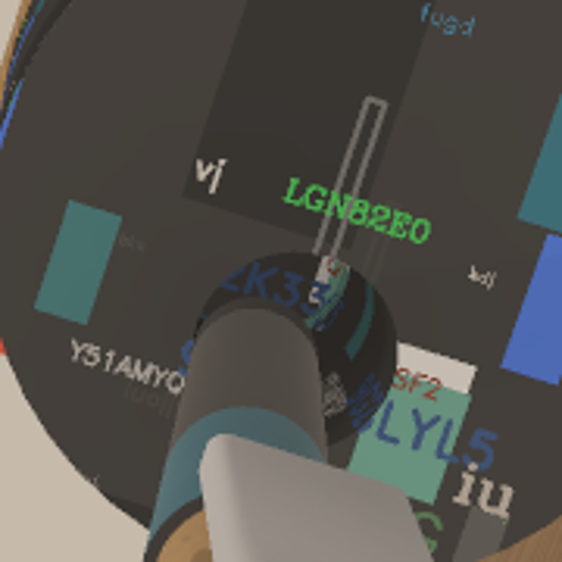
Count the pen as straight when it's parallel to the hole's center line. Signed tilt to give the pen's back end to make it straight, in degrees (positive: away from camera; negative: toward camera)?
+8°
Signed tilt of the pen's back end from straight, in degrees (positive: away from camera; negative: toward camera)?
-8°
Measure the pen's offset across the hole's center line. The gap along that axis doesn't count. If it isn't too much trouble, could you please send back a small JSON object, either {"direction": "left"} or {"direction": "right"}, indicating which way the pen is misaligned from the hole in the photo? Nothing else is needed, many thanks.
{"direction": "left"}
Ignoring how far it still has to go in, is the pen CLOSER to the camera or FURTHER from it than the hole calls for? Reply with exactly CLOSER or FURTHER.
CLOSER
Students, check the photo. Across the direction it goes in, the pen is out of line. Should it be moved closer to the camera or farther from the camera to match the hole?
Farther
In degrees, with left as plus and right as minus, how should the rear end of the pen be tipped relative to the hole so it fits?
-3°
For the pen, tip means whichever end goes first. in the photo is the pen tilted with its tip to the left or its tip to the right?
right
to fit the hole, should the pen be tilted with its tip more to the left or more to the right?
left
